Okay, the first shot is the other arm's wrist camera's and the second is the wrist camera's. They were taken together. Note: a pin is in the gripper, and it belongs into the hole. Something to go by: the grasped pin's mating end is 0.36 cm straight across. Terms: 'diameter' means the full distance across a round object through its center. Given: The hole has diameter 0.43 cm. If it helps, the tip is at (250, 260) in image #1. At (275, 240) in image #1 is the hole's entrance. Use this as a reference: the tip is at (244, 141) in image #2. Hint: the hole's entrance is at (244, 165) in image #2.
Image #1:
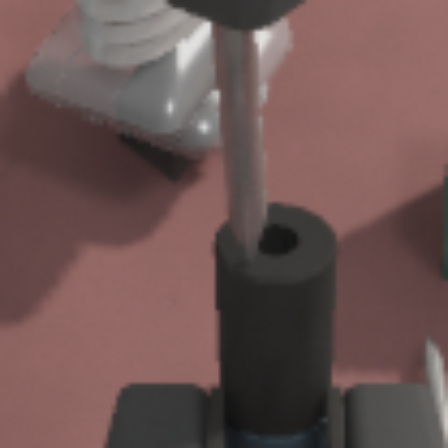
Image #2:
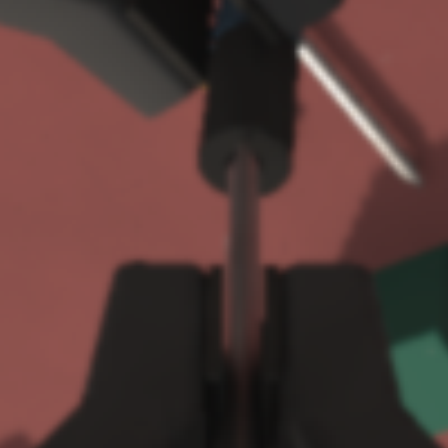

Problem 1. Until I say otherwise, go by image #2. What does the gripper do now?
Tilt the pin's back end 3 degrees left, pivoting on its tip. Shift the pin 3.7 mm away from the camera. Then slide it straight in.

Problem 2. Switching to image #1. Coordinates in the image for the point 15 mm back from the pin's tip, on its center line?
(240, 118)

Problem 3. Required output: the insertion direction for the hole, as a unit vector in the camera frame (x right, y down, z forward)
[0.00, 0.65, 0.76]

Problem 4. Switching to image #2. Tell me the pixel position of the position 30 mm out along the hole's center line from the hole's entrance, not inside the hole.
(226, 353)

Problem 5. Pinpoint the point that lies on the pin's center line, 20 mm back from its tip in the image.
(243, 262)

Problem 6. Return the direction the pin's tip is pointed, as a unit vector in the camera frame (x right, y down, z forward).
[0.00, -0.74, 0.68]

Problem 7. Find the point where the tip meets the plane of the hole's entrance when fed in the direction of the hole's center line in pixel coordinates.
(244, 140)

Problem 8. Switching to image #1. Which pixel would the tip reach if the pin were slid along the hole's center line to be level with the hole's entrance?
(250, 261)
